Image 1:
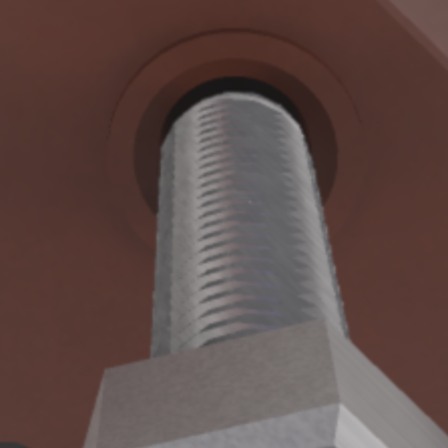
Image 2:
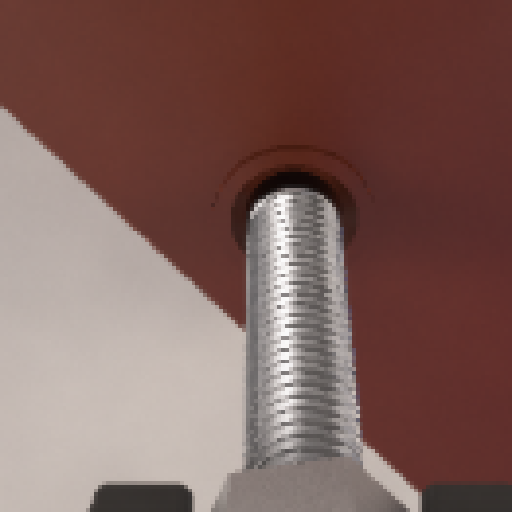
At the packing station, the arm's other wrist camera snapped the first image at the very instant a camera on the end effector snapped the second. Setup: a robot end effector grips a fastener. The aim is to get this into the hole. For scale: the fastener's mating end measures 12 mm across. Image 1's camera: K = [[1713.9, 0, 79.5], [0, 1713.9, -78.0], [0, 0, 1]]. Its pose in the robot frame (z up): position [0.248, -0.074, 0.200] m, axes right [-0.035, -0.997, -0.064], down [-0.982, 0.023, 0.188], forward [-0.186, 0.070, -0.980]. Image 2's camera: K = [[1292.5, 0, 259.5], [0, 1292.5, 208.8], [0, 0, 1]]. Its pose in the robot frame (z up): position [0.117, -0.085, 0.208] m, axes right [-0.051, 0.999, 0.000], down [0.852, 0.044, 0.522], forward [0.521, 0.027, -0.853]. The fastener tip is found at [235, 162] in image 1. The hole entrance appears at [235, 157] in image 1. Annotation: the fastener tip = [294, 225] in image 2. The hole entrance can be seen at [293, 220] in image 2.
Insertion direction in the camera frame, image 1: [0.06, -0.19, 0.98]
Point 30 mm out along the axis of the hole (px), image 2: [300, 367]
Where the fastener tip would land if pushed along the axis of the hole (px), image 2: [293, 220]
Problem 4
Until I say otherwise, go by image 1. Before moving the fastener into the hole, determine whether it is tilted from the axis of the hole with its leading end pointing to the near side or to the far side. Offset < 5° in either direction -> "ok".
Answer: ok
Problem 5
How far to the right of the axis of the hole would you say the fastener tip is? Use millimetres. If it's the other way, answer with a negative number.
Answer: 0.0
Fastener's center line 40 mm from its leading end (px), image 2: [302, 439]
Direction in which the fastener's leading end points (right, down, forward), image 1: [0.06, -0.19, 0.98]
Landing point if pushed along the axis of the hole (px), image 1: [235, 156]
